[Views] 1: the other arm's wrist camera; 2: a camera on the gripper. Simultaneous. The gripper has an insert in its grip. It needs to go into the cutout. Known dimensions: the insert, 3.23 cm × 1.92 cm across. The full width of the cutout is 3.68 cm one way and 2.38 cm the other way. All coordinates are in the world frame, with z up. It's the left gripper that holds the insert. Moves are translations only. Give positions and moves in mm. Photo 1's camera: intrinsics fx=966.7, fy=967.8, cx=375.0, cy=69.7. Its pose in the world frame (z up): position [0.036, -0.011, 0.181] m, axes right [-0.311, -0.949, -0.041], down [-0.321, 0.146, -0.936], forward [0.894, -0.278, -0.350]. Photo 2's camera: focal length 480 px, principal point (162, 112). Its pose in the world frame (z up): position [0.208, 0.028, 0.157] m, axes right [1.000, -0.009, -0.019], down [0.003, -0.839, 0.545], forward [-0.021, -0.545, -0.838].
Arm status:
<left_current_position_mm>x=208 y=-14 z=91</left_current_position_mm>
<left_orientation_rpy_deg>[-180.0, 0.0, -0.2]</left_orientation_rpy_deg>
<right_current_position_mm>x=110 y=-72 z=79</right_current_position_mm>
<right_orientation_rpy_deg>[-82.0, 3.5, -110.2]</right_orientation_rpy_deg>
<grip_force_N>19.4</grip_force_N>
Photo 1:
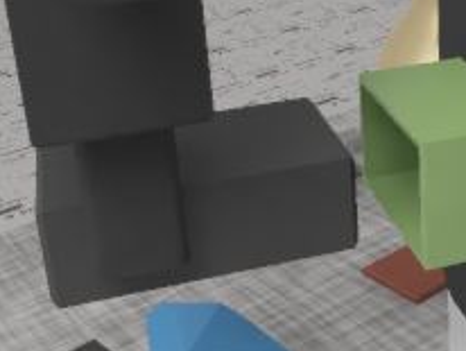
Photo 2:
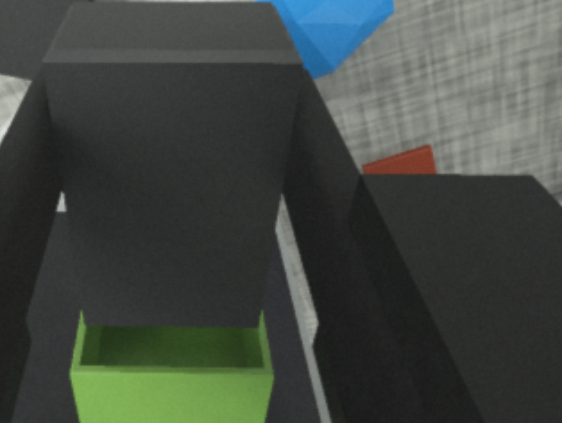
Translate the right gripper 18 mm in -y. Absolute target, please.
x=110 y=-90 z=79
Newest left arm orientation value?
[-180.0, 0.0, -0.2]
